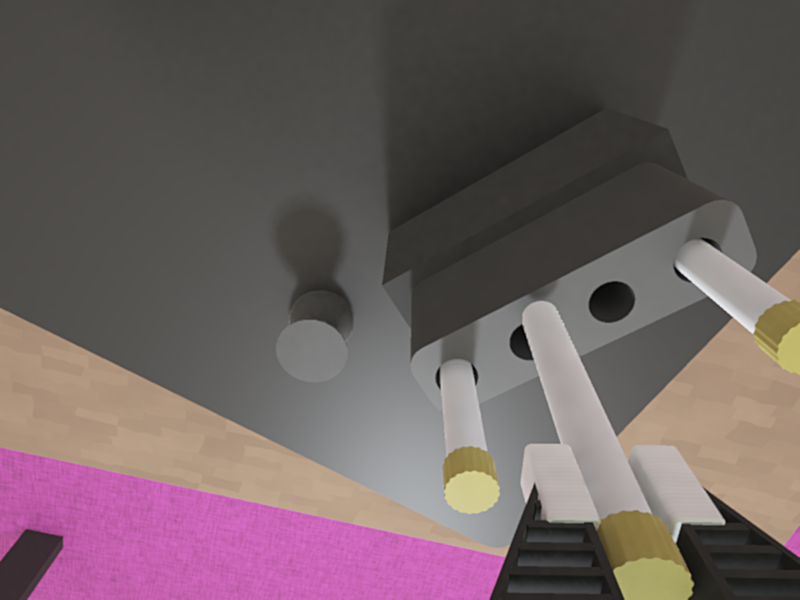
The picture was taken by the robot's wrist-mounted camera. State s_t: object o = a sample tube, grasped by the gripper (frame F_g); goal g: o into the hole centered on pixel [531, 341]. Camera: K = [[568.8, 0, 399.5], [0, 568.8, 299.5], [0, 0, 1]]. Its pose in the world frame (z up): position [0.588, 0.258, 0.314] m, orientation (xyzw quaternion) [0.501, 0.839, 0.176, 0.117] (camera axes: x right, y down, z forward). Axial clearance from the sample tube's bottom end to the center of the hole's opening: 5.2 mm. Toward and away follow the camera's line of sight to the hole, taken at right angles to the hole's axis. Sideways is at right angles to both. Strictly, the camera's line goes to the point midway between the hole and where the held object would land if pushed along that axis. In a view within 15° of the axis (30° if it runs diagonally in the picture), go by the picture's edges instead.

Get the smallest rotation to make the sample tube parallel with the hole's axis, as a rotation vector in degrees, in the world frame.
[-2, -1, 0]
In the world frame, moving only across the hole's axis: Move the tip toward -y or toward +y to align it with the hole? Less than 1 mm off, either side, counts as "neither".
+y
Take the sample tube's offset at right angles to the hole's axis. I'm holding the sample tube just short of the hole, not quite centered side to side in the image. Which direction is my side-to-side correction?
Leftward.
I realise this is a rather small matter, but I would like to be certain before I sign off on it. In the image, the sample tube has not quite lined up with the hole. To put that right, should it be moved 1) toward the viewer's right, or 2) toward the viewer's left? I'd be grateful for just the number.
2
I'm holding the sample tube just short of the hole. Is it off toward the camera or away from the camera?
It's off toward the camera.
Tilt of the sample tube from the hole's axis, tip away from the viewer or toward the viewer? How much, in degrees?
1° away
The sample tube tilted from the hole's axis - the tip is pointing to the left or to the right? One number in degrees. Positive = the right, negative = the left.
2
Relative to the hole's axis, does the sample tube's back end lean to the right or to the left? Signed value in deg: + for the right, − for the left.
-2
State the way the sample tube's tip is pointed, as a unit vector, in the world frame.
[-0.01, 0.03, -1.00]
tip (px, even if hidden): (539, 316)
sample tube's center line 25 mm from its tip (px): (554, 354)
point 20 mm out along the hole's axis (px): (543, 371)
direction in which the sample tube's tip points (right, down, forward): [0.05, -0.41, 0.91]
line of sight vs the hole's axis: 31°
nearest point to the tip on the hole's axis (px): (534, 348)
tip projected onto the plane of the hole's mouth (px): (536, 309)
